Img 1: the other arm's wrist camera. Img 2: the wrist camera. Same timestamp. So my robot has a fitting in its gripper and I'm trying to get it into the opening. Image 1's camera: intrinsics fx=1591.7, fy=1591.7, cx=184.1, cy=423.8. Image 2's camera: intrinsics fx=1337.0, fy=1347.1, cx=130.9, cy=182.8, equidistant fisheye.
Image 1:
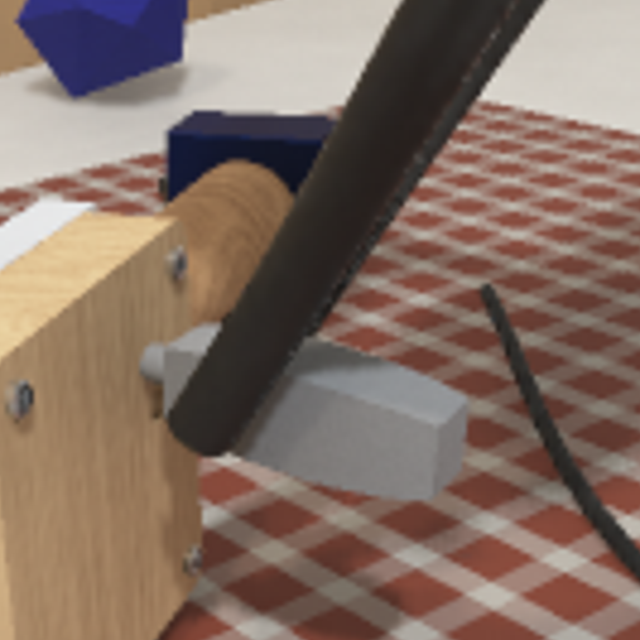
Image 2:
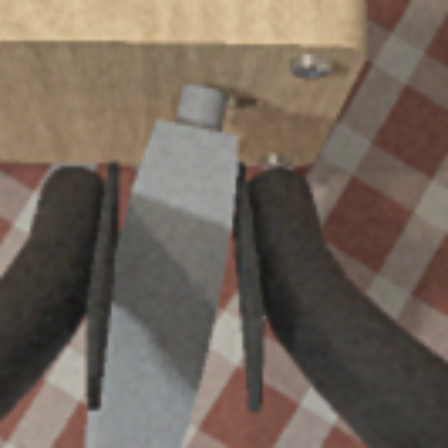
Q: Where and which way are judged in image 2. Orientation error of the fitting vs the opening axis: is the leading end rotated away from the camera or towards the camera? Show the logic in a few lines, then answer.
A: If it were straight, the fitting would be seen about 75° from end-on
It's seen about 79° from end-on
Its rear end leans 79 - 75 = 4° away from the camera, so its leading end points towards the camera
=> towards
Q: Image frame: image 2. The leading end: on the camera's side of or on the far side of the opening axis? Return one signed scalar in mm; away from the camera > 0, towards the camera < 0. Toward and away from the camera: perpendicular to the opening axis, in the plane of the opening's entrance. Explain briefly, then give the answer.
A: Image 2: leading end at (206, 91), opening at (235, 103)
Image 1: leading end at (150, 361), opening at (159, 401)
Let g be the gap along the axis, d the offset away from image 2's camera, and s the offset to the right in image 2
s ≈ -3.4 mm
In image 2 it looks -1.2 mm out along the axis: 0.97 g + 0.26 d = -1.2
In image 1 it looks -5.1 mm across the axis (down is positive): 0.88 d - 0.48 s = -5.1
Solving: g = 0.8 mm, d = -7.6 mm
=> -7.6
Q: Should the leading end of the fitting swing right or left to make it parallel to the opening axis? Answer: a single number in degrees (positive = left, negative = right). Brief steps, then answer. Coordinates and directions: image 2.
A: Leading end at (206, 91)
30 mm back along its center line: (151, 360)
If it were straight, that would be at (202, 365)
The difference has a component of 52.0 px left
At about 9.29 px/mm, that's 52.0 / 9.29 = 5.6 mm
Its rear end leans asin(5.6 / 30) = 11° that way, so its leading end points right
=> 11
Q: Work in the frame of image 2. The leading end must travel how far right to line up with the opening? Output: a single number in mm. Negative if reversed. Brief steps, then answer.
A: Leading end at (206, 91), opening at (235, 103)
Gap along the axis ≈ 0.8 mm
Pushed straight in, it lands at (206, 84)
Its miss has a component of 29.8 px left
Scale that way ≈ 8.8 px/mm
Offset = 29.8 / 8.8 = 3.4 mm
=> 3.4
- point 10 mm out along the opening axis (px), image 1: (228, 410)
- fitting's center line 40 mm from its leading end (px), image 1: (428, 443)
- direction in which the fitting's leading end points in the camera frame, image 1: [-0.84, -0.26, 0.47]
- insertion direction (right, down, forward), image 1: [-0.92, -0.12, 0.36]
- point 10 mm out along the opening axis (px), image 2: (235, 187)
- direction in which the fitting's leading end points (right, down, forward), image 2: [0.20, -0.97, 0.11]
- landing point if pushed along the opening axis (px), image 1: (145, 361)
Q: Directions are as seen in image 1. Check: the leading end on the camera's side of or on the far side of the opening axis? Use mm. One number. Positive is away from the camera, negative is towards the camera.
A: -6.6
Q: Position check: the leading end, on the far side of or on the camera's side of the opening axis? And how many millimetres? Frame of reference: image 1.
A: camera's side, 6.6 mm
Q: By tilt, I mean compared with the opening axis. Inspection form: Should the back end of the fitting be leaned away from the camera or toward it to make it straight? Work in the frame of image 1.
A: The back end should be leaned 8° away from the camera.
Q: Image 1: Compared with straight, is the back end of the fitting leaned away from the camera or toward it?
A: Toward the camera
